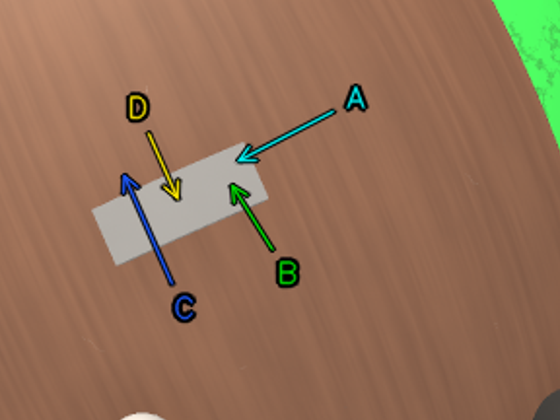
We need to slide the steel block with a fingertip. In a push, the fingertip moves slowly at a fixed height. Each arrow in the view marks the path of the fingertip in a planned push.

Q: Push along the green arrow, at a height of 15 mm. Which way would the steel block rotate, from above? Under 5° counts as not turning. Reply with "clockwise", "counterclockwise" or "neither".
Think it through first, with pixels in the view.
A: The push goes from (272, 249) to (232, 185).
In the view, it goes mostly up.
The center of mass is at (180, 204).
The push's line passes right of the center of mass.
Pushing up, right of the center of mass, turns it counterclockwise.
Answer: counterclockwise
